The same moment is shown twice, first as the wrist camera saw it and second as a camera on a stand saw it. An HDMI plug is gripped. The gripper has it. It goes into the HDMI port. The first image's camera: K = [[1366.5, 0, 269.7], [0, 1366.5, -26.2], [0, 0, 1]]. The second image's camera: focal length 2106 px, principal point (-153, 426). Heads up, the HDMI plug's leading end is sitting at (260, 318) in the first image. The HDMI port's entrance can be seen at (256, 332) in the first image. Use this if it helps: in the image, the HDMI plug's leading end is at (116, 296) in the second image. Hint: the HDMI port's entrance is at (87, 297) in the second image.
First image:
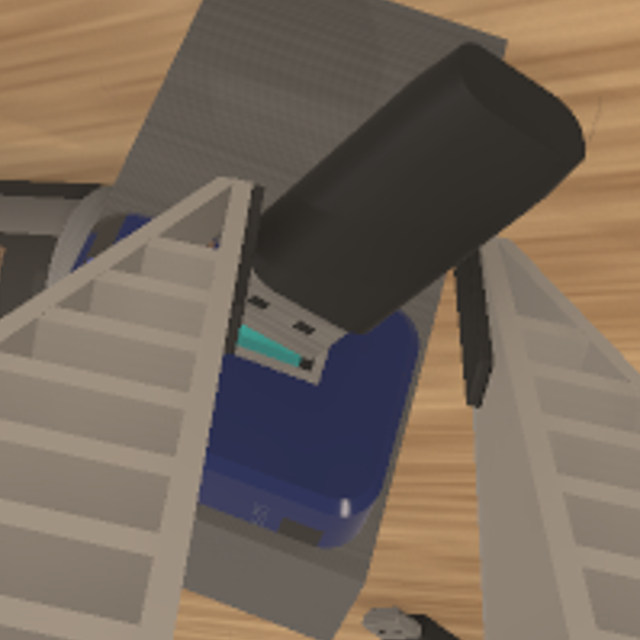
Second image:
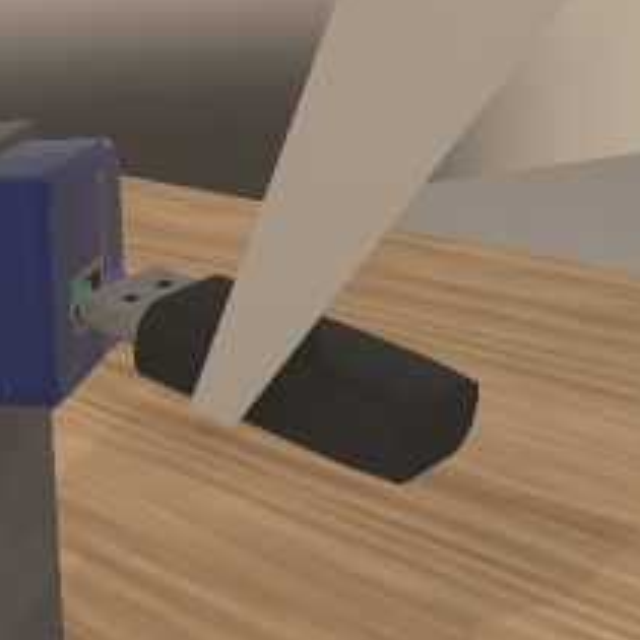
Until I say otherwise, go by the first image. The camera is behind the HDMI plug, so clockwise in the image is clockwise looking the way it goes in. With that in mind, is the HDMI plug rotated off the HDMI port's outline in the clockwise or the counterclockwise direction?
It's rotated off in the counterclockwise direction.
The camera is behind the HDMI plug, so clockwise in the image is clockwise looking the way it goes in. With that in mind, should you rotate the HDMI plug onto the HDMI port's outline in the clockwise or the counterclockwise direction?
Rotate it in the clockwise direction.
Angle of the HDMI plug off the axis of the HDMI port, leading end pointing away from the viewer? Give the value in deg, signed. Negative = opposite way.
-15
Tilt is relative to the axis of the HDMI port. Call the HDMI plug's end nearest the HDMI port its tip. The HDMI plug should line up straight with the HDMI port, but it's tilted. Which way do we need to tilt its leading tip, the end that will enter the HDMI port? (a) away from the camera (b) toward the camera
a
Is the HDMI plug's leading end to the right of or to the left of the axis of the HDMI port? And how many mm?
left, 0.1 mm
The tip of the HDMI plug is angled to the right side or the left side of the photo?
It is angled to the left side.
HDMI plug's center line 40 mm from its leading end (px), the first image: (507, 114)
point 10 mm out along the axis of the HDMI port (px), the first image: (268, 288)
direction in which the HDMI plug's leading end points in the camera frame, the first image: [-0.59, 0.61, 0.52]
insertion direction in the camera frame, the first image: [-0.13, 0.65, 0.74]
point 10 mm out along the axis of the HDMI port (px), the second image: (173, 296)
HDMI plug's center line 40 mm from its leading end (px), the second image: (418, 424)
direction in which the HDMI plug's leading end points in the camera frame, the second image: [-0.71, -0.37, 0.60]
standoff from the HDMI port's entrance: 3.3 mm
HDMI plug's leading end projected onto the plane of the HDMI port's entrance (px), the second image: (87, 297)
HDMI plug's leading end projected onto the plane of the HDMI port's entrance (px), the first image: (256, 331)
